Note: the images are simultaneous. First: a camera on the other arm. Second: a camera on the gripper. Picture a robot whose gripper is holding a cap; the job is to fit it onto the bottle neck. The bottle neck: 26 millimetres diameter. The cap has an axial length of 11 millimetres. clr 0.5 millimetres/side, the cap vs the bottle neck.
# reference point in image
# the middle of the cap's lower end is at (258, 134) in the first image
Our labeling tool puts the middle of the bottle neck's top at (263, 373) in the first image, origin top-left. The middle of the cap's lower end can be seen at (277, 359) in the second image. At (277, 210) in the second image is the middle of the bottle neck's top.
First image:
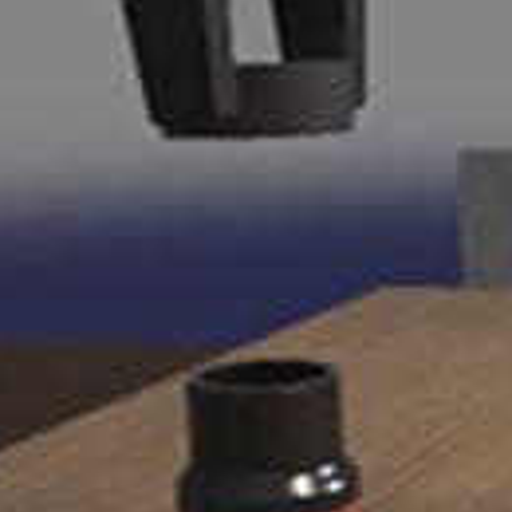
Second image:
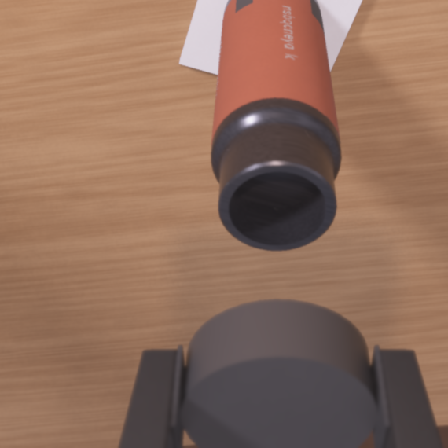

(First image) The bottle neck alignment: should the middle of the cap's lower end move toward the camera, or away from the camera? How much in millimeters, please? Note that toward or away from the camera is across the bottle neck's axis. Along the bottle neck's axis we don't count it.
0.0 mm

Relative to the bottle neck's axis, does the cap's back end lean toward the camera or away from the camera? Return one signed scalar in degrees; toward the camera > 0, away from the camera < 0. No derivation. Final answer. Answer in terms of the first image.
0

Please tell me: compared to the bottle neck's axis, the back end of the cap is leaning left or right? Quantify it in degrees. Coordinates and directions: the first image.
0 degrees

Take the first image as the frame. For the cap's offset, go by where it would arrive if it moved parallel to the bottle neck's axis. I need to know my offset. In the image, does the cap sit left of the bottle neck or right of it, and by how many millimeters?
Right of it, 1.2 mm
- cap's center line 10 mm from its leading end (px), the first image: (255, 72)
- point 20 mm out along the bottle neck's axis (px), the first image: (257, 255)
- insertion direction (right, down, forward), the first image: [0.04, 0.99, 0.12]
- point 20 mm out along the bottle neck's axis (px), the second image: (279, 277)
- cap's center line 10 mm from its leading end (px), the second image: (278, 410)
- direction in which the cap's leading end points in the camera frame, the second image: [0.00, -0.60, 0.80]
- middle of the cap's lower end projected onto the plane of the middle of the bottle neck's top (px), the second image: (274, 206)
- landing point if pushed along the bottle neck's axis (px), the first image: (270, 373)
